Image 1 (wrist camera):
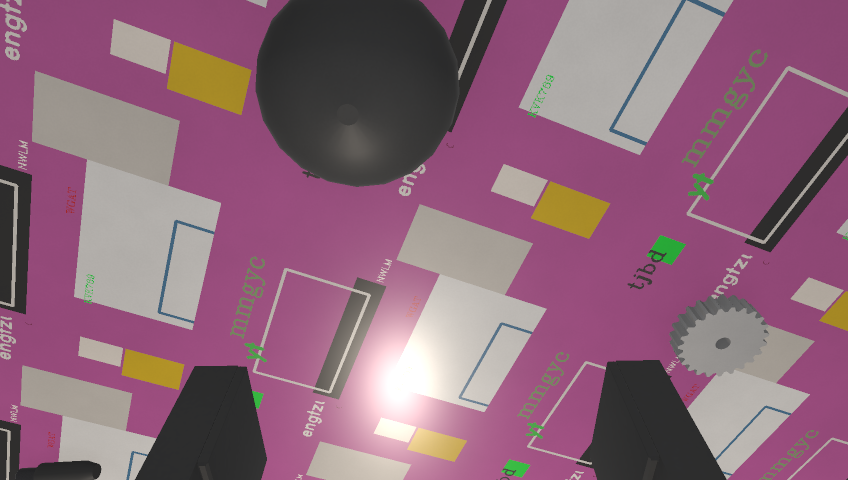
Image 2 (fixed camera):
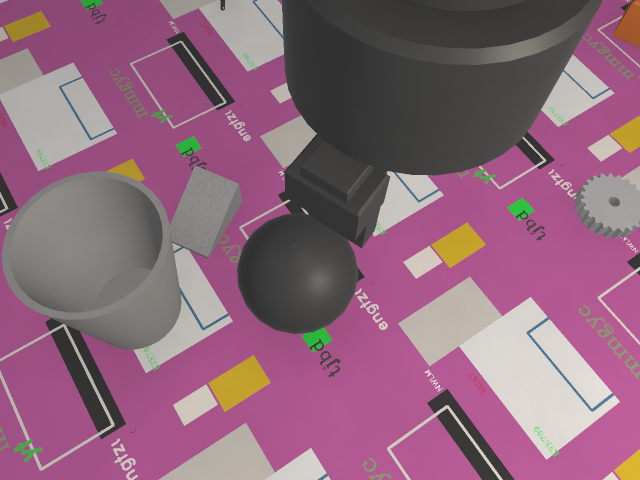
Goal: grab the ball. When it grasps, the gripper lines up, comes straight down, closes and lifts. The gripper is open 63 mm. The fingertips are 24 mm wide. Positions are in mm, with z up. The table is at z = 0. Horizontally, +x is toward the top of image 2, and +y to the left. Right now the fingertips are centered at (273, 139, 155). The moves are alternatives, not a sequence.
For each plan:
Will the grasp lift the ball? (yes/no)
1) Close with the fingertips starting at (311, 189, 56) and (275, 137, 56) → no
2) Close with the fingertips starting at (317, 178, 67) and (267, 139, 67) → no
